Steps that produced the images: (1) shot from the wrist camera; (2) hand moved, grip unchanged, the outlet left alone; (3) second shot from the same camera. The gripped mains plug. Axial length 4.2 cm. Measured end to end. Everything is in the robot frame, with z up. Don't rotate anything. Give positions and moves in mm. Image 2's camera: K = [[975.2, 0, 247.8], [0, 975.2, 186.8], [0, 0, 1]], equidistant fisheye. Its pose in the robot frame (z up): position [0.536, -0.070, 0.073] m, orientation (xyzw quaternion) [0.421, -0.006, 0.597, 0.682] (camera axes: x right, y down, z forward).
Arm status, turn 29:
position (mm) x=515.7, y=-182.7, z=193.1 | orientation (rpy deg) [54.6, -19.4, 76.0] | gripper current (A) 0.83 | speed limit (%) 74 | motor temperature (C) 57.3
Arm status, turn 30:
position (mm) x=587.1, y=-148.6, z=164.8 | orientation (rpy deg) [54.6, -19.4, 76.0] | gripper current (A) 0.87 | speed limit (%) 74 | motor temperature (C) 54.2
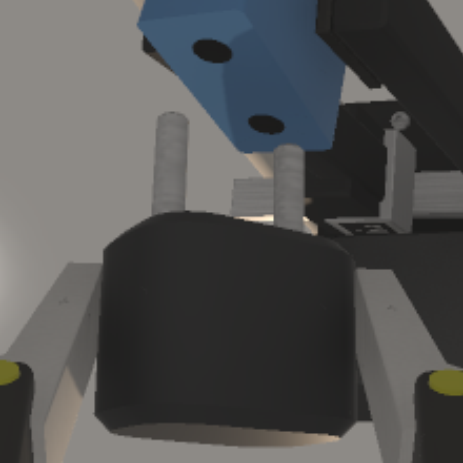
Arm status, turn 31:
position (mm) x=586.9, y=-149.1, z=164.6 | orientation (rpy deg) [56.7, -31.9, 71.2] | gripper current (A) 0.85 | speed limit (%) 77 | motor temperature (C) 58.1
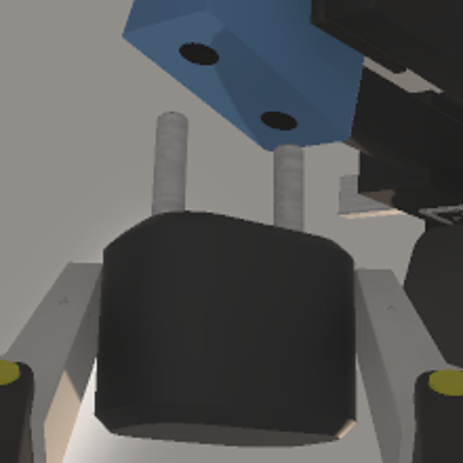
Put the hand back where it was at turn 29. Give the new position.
x=515.7, y=-182.7, z=193.1
